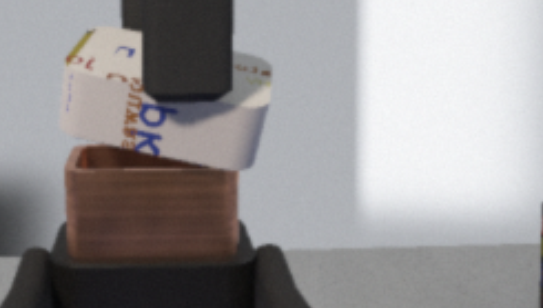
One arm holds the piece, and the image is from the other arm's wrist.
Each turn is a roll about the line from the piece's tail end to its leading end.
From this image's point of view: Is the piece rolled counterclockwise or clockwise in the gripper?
clockwise

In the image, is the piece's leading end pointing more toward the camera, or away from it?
away

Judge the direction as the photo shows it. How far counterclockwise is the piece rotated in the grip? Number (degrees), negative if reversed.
-15

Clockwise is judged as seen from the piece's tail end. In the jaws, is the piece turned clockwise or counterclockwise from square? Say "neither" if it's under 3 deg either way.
clockwise

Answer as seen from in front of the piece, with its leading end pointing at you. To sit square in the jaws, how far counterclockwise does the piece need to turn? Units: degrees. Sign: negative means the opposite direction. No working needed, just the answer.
-15
